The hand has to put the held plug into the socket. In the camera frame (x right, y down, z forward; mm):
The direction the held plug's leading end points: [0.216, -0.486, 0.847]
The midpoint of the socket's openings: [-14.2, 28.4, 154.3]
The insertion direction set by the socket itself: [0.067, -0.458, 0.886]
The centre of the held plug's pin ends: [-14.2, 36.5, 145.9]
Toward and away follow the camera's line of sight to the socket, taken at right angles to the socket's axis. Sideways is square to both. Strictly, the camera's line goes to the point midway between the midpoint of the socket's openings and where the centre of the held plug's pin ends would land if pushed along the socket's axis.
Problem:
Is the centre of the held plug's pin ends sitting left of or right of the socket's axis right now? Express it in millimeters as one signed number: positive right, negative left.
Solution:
1.5

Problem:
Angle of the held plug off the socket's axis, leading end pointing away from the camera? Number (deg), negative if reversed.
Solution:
-4

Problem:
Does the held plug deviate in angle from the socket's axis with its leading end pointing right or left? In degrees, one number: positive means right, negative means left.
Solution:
8

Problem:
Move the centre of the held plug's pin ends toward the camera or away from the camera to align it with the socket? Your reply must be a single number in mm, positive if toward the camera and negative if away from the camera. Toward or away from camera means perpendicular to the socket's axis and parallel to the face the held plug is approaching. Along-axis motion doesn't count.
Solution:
3.1
